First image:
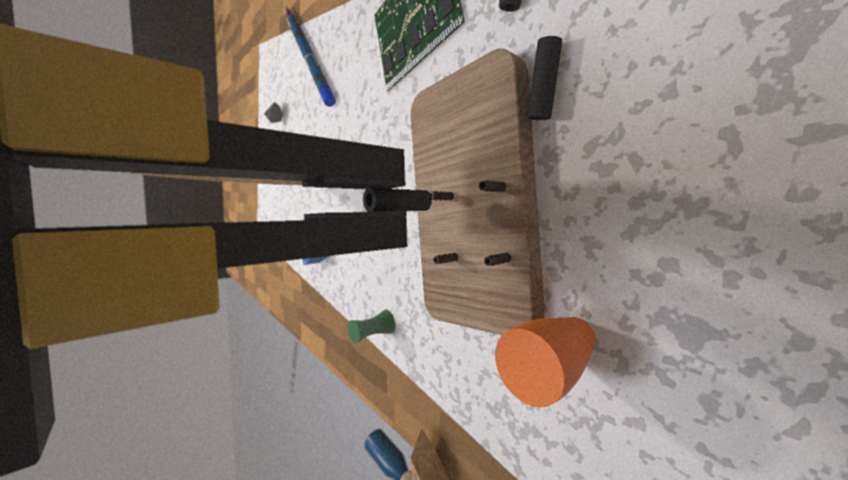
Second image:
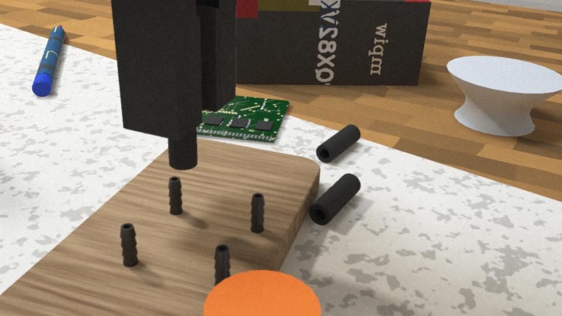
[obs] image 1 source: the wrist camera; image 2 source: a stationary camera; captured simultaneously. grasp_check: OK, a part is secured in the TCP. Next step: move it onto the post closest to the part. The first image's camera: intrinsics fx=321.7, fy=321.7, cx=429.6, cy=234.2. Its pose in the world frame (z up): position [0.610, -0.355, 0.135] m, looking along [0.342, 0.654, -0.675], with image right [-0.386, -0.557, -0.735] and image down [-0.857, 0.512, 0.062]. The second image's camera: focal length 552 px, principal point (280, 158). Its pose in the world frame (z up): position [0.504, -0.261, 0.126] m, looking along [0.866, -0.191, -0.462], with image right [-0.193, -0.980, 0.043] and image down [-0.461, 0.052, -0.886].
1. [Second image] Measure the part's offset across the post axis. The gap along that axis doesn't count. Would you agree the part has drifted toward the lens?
Yes
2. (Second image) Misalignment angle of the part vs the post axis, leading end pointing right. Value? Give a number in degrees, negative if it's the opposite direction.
0
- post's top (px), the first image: (430, 195)
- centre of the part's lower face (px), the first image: (425, 200)
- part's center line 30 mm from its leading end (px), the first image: (369, 199)
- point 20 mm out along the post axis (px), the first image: (398, 194)
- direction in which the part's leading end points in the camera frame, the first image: [0.73, -0.06, 0.68]
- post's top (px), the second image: (174, 179)
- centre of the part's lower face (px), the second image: (183, 163)
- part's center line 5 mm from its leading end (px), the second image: (182, 151)
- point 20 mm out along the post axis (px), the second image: (171, 128)
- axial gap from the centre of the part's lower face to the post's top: 8.9 mm
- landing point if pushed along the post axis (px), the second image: (184, 186)
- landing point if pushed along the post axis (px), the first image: (439, 200)
